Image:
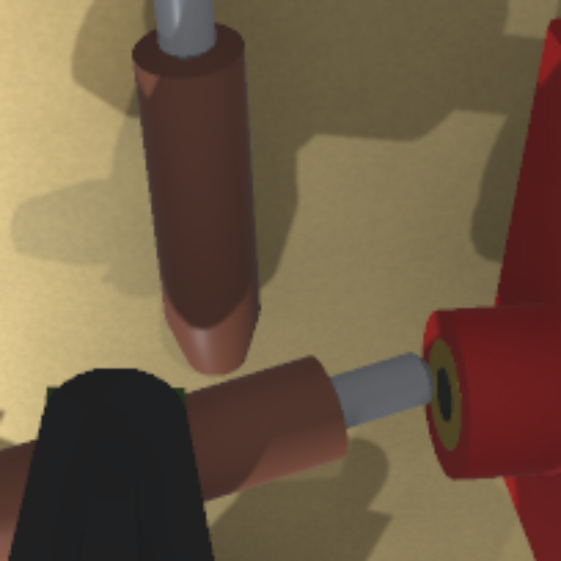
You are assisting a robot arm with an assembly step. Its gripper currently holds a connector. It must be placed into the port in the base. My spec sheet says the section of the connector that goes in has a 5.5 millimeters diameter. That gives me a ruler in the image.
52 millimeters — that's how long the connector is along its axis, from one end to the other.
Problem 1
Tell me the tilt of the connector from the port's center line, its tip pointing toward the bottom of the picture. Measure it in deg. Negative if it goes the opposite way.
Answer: -13

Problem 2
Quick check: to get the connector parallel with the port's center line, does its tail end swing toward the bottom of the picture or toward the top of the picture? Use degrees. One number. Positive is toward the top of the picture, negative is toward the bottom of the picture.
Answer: 13

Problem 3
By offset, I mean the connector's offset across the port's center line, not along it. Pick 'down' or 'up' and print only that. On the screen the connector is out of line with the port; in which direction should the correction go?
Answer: down

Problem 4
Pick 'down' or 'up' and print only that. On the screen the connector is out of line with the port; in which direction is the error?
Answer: up

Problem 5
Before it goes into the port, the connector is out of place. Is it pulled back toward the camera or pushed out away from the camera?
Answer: Pulled back

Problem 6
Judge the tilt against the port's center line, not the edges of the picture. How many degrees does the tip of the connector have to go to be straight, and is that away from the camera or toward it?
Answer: 4°, toward the camera

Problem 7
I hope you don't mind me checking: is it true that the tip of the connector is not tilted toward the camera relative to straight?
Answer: Yes

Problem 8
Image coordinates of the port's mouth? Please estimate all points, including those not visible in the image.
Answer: (444, 394)

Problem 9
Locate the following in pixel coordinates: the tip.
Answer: (425, 375)

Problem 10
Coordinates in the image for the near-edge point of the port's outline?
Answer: (452, 394)

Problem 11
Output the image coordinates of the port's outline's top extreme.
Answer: (441, 366)

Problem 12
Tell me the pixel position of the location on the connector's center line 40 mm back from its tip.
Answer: (53, 491)

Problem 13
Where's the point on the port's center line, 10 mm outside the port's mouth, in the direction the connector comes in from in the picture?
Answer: (349, 400)

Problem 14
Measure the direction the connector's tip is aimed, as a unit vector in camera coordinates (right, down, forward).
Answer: [0.95, -0.27, 0.14]

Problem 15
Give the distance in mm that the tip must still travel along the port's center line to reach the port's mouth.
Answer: 2.2 mm

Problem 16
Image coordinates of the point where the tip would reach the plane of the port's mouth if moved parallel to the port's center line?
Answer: (447, 373)

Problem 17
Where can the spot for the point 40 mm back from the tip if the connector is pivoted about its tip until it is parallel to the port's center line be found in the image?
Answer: (39, 401)

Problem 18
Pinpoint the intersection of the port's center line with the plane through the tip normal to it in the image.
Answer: (423, 395)
